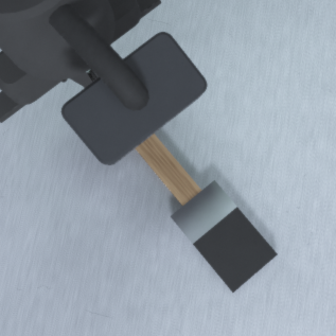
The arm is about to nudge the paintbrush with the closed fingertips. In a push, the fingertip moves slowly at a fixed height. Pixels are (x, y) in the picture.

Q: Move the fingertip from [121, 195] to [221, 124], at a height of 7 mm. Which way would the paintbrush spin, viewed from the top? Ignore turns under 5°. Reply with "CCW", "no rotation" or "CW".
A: CW
